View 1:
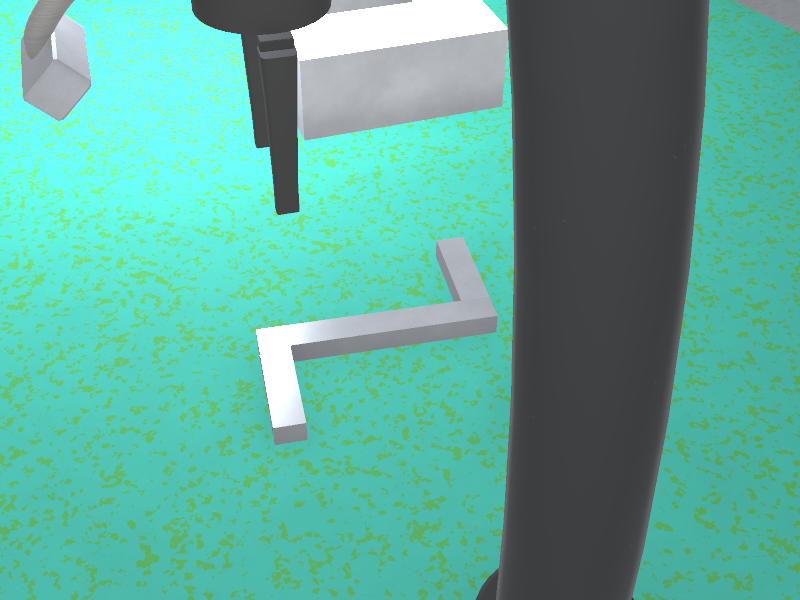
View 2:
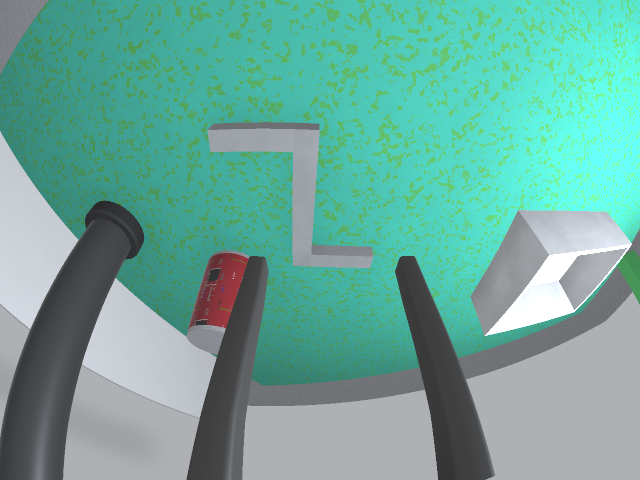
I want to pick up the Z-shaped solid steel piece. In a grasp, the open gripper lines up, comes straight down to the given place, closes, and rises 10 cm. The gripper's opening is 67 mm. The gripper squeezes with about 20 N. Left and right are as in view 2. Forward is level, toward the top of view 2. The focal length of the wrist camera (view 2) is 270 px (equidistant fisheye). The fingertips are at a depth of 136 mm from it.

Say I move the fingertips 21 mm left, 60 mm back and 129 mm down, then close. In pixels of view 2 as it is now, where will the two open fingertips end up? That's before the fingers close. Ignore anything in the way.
(270, 206) and (336, 206)

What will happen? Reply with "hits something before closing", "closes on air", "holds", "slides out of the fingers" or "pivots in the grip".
holds

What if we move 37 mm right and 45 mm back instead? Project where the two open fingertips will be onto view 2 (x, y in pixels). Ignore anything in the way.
(336, 310) and (434, 305)

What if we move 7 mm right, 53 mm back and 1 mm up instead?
(290, 318) and (390, 316)

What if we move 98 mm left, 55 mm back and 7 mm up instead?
(151, 318) and (234, 326)

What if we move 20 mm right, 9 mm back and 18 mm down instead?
(308, 251) and (419, 251)

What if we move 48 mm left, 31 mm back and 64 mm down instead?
(223, 228) and (308, 227)

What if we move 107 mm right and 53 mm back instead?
(434, 310) and (505, 302)

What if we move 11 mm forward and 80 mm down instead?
(280, 168) and (374, 169)

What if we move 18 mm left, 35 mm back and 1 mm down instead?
(247, 300) and (356, 300)
